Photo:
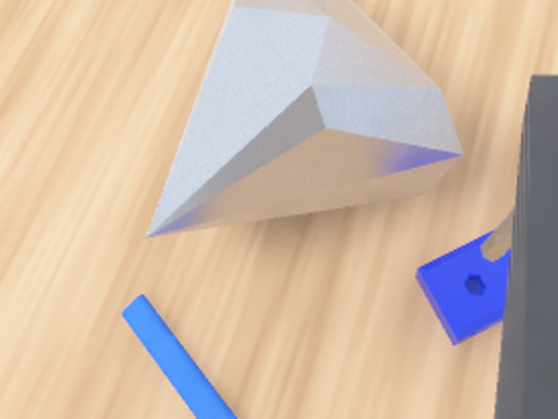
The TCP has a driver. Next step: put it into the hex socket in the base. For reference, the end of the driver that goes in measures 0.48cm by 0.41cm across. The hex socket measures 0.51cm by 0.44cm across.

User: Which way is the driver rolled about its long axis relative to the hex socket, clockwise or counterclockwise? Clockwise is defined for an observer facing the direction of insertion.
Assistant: clockwise
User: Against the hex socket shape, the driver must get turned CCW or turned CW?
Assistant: CCW
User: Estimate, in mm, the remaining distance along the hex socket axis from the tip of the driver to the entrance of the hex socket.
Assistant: Unclear from nearly end-on: probably 36 to 60 mm. A look from the side would help.
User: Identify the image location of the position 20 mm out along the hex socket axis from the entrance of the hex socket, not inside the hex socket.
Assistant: (486, 267)
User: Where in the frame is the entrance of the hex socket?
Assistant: (475, 284)
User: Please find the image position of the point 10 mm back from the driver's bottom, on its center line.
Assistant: (504, 237)
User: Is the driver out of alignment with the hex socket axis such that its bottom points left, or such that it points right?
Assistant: left
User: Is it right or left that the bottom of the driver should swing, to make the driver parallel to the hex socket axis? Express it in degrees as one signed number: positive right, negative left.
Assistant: 8
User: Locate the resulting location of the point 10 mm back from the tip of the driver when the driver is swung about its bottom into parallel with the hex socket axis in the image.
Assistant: (497, 240)
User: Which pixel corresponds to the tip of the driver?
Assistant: (490, 251)
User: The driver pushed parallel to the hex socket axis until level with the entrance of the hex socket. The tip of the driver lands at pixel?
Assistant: (468, 288)
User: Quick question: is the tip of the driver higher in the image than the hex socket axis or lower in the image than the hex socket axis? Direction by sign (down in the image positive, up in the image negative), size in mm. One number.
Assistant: 1.0
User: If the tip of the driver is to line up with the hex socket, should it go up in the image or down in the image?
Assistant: up
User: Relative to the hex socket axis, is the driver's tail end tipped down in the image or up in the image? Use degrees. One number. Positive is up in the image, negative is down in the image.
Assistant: 3
